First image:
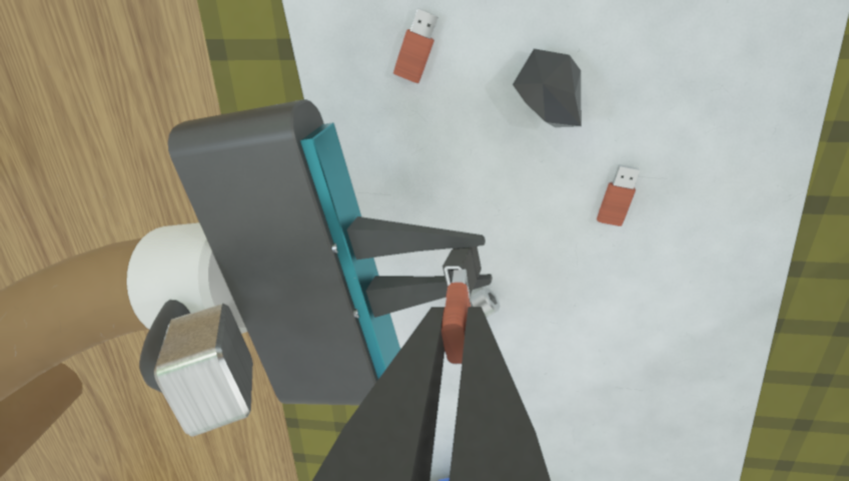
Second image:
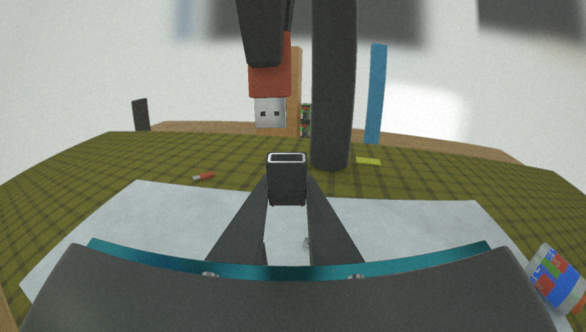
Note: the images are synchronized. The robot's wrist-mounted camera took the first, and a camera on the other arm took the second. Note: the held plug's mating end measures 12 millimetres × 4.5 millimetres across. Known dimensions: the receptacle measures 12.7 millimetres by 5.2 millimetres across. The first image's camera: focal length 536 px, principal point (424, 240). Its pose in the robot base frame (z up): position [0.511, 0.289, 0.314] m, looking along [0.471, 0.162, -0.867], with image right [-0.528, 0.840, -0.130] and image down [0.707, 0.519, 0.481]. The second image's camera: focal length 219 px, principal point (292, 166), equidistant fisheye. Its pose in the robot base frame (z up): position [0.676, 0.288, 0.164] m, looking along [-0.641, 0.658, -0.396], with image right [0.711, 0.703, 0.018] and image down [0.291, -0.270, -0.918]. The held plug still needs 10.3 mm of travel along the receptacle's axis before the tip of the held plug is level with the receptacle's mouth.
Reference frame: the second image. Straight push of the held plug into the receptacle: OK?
Not yet. Swing the held plug's rear end 12.0° to the near side, pivoting on its leading end. Roll it 2.7° counterclockwise, as seen from its rear end. Move the held plug 5.6 mm right and 7.0 mm to the near side. Then push it straight in.
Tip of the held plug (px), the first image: (461, 283)
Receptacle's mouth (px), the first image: (455, 282)
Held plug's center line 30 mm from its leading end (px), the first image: (456, 331)
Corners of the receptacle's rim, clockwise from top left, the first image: (446, 268), (458, 268), (464, 295), (452, 295)
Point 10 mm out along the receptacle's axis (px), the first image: (448, 296)
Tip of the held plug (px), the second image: (271, 126)
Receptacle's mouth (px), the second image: (286, 157)
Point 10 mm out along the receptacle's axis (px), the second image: (286, 134)
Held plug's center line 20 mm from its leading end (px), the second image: (269, 76)
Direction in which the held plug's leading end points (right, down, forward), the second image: [0.01, 0.92, 0.38]
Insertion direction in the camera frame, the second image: [0.00, 0.82, 0.57]
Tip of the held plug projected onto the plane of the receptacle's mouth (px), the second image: (272, 149)
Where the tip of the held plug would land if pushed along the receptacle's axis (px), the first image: (468, 268)
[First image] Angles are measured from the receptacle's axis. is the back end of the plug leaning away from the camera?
no
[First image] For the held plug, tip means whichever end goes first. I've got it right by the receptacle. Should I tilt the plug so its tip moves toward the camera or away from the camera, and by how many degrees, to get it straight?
Tip toward the camera, 6.9°
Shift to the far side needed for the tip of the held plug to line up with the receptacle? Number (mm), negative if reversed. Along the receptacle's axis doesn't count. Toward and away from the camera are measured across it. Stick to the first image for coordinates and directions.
8.7
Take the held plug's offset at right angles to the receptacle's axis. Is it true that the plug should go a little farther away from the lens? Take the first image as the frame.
Yes
